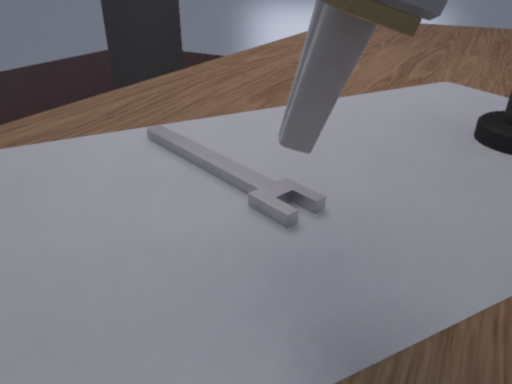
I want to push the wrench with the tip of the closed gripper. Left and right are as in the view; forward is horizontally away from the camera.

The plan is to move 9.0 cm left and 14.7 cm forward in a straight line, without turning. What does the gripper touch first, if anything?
Nothing
